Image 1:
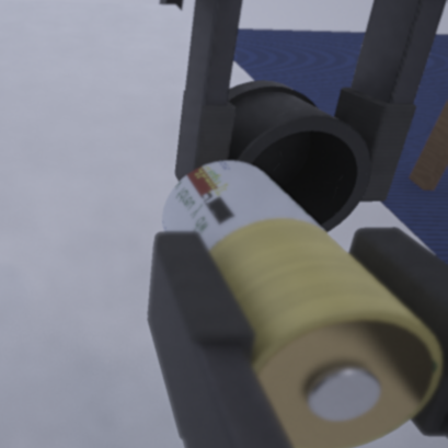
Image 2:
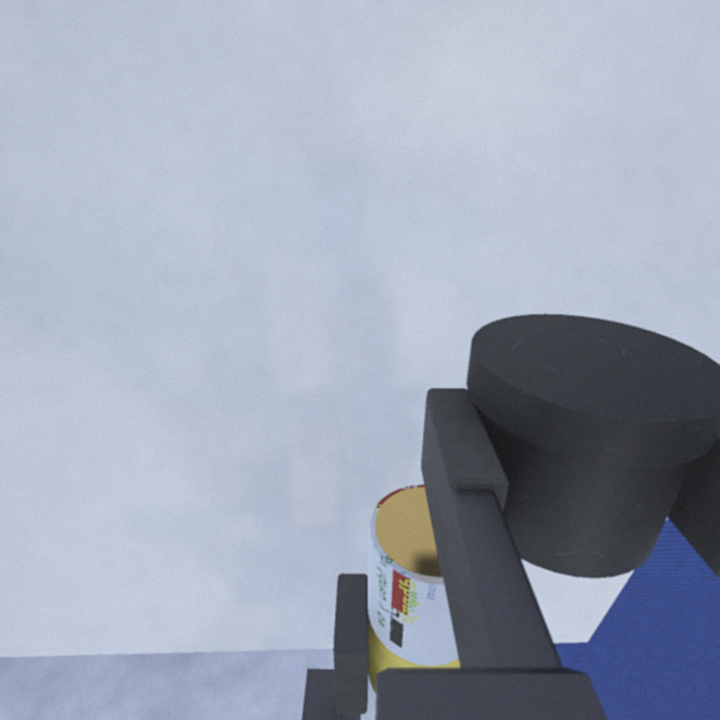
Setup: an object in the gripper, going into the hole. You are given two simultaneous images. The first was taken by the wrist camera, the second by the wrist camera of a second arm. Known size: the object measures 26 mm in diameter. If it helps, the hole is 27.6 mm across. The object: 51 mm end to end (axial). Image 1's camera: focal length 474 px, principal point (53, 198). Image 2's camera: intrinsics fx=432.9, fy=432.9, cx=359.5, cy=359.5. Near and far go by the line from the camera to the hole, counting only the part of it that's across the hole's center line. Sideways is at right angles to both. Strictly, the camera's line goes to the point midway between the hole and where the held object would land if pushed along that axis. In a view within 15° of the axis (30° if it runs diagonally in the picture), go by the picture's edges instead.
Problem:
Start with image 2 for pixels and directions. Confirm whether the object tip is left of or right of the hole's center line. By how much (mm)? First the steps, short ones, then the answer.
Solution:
Leading end at (431, 526), hole at (551, 500)
Gap along the axis ≈ 9.9 mm
Pushed straight in, it lands at (434, 491)
Its miss has a component of 116.8 px left
Scale that way ≈ 5.42 px/mm
Offset = 116.8 / 5.42 = 21.5 mm
Answer: 21.5 mm left
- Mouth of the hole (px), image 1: (298, 185)
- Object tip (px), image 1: (219, 213)
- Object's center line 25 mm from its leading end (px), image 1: (263, 278)
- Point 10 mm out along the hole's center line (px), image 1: (319, 203)
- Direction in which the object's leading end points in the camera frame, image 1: [-0.01, -0.43, 0.90]
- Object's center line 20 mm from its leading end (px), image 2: (424, 589)
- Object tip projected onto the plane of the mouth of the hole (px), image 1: (206, 195)
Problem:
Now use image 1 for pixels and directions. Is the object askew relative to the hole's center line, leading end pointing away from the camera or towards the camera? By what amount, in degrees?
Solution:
0°
